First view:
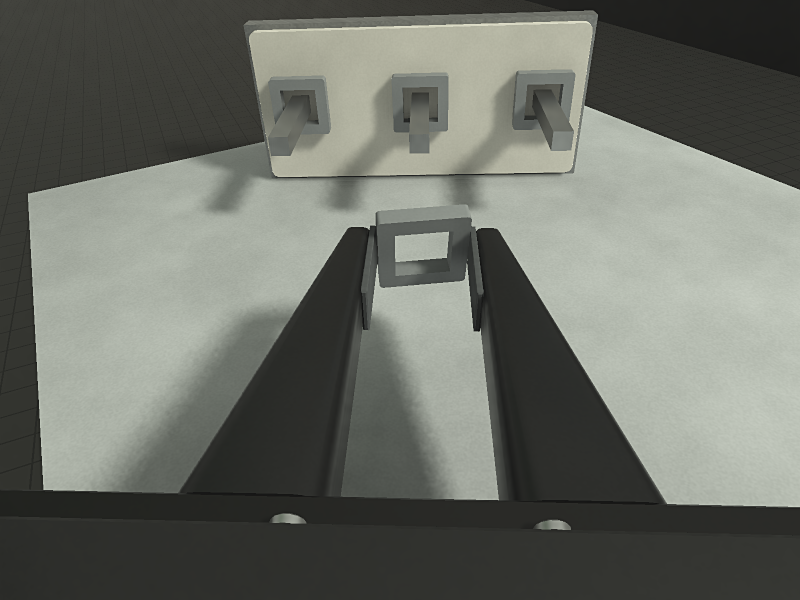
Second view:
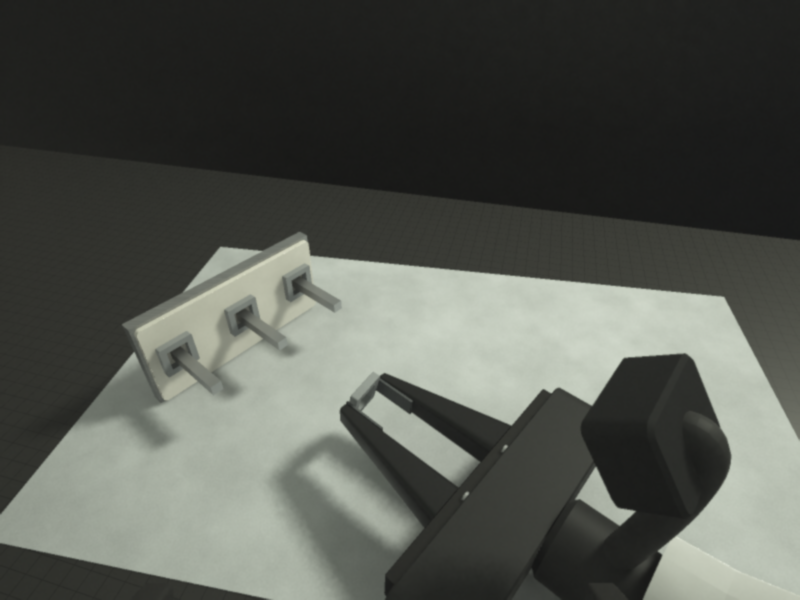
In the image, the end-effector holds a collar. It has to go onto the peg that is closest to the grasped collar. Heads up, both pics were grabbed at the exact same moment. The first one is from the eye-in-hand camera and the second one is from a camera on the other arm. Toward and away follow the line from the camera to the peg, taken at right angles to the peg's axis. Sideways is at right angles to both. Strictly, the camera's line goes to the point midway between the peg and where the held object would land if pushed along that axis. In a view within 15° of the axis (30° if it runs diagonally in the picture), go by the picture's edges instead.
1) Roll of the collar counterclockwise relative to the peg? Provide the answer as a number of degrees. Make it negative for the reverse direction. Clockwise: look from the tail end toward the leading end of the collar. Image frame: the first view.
-1.4
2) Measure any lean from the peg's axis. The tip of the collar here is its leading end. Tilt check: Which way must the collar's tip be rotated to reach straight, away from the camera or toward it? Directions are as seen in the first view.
The tip must be rotated 13.1° away from the camera.
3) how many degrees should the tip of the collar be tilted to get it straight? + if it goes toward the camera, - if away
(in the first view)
-13.1°
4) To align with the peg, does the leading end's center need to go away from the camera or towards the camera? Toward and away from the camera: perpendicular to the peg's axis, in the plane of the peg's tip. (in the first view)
away
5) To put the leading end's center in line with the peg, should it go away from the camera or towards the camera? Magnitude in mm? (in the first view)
away, 1.7 mm
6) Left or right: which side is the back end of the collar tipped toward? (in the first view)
Right
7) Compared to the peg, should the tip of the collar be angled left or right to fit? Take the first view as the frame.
Right.
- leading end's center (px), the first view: (420, 240)
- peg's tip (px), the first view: (419, 144)
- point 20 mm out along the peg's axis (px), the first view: (418, 168)
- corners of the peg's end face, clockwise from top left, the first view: (409, 134), (429, 134), (429, 153), (409, 153)
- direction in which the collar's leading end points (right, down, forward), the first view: [-0.12, -0.76, 0.64]
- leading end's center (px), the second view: (359, 394)
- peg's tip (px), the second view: (282, 343)
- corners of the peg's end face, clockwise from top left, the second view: (277, 342), (286, 337), (287, 344), (279, 350)
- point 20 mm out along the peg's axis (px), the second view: (303, 358)
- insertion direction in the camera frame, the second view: [-0.75, -0.41, 0.52]
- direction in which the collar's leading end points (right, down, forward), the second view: [-0.82, -0.50, 0.28]
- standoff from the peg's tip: 67.2 mm
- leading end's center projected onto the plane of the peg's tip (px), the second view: (284, 341)
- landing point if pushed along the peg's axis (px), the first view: (422, 139)
